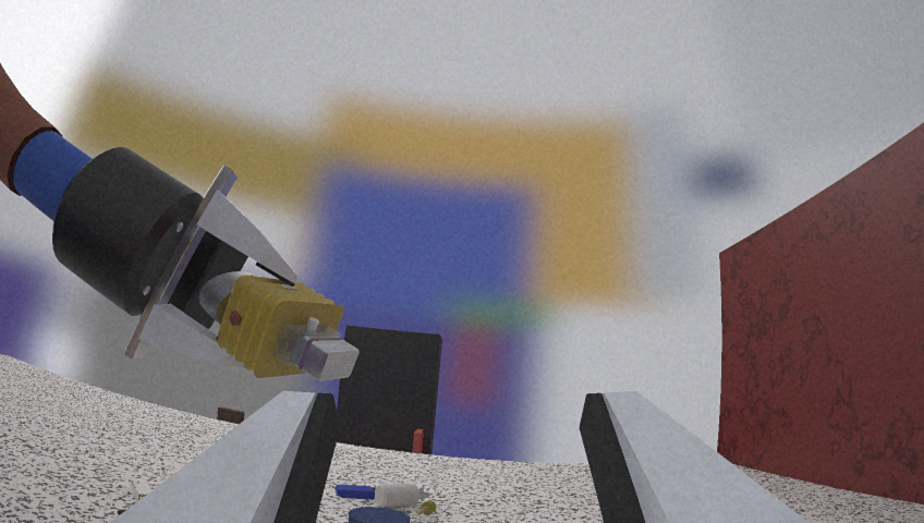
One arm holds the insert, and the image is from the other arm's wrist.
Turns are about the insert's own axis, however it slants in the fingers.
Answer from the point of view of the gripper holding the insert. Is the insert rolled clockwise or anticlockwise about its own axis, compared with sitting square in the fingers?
Clockwise
